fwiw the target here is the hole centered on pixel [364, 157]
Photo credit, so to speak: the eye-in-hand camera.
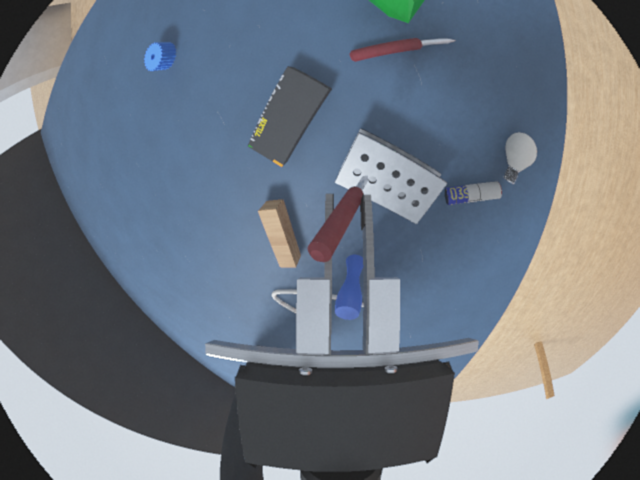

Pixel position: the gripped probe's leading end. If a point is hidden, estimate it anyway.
(367, 175)
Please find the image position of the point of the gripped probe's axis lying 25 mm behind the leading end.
(356, 192)
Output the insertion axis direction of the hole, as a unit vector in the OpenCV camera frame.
[0.21, -0.61, 0.77]
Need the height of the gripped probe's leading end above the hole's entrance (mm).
22
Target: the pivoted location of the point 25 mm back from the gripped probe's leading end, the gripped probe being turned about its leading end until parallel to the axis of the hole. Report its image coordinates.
(365, 193)
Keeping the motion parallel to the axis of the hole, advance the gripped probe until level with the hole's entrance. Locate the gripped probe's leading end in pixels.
(368, 164)
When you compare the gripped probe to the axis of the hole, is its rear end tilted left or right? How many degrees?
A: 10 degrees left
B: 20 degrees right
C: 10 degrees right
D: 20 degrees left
A
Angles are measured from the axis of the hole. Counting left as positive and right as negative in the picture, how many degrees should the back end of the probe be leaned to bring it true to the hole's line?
-10°
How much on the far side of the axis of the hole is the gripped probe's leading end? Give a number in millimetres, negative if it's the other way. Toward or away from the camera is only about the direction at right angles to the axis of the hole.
4
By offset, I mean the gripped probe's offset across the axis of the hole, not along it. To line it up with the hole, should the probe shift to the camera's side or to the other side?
the camera's side
